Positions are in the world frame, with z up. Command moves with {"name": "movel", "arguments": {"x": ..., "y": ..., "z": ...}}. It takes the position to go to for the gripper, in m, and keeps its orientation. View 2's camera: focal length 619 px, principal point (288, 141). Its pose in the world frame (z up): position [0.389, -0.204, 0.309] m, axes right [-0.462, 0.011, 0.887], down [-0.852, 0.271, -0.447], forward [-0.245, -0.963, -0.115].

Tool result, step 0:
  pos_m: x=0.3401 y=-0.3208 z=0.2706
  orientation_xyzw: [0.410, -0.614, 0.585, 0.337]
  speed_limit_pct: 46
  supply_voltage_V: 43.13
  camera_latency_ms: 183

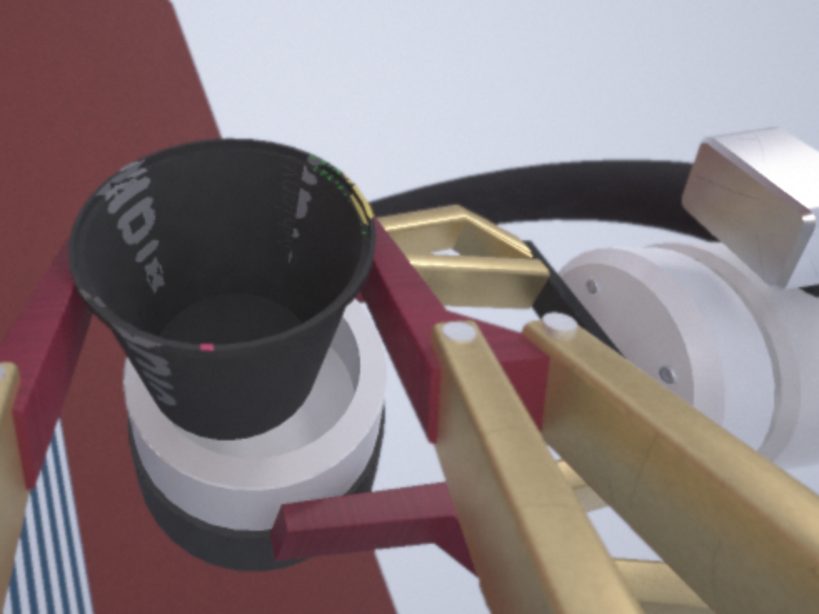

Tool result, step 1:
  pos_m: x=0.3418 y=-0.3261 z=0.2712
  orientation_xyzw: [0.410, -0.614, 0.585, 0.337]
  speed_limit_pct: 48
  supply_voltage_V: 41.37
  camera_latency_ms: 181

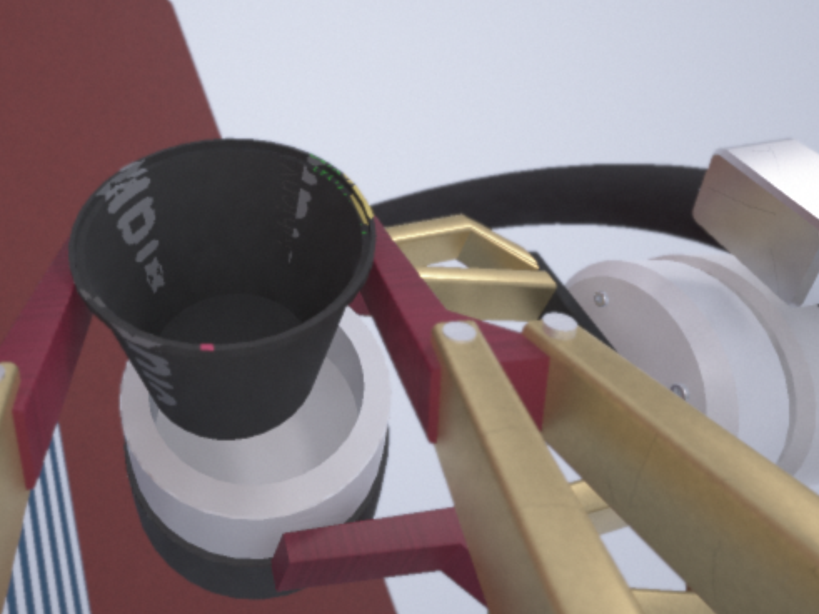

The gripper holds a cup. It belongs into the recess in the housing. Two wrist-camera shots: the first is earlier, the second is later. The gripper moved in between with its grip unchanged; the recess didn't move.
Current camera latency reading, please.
181 ms
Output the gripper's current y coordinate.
-0.3261 m
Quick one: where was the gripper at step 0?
x=0.3401 y=-0.3208 z=0.2706
